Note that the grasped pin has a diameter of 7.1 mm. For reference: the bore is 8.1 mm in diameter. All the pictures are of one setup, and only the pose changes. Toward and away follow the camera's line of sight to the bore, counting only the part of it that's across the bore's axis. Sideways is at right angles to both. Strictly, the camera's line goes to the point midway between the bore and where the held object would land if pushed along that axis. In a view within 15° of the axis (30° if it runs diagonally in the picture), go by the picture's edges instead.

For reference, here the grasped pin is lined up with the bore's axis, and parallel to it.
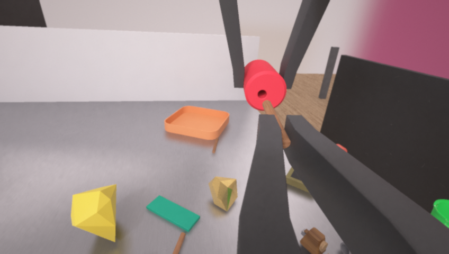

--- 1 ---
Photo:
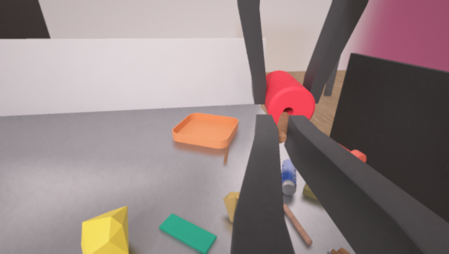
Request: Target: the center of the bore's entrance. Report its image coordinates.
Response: [288, 112]

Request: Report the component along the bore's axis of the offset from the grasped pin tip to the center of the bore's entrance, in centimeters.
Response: 0.1

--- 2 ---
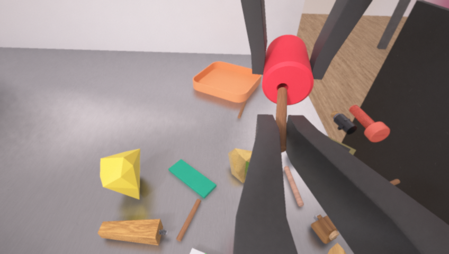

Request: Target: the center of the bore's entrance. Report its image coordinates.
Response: [282, 88]

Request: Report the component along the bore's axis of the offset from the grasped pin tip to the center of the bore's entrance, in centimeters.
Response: 0.0

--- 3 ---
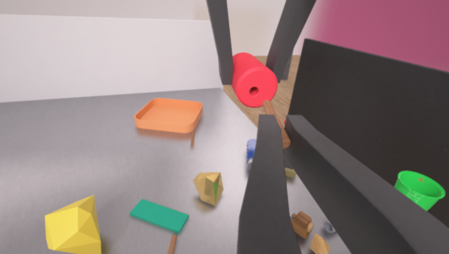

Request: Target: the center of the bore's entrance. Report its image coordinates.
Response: [254, 91]

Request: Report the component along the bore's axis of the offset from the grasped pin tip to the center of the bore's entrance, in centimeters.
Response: 2.0

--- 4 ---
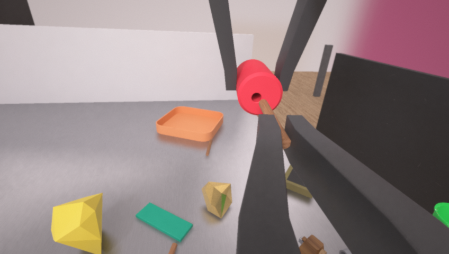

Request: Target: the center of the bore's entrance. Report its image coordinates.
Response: [256, 97]

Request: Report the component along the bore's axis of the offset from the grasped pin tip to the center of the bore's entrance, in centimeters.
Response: 0.8
